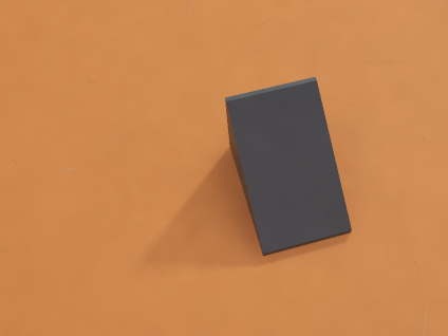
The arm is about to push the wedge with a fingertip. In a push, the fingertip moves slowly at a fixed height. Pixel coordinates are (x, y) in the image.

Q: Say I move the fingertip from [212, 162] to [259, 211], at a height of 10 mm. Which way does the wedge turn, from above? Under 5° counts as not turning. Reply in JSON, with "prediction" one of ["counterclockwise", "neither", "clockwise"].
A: {"prediction": "counterclockwise"}
